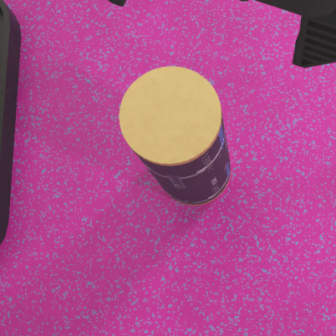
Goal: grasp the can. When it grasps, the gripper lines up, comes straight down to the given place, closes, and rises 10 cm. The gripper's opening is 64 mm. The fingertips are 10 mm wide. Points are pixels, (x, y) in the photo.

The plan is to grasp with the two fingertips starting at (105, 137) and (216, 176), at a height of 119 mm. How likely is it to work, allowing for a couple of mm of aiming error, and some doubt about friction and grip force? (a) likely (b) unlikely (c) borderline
c
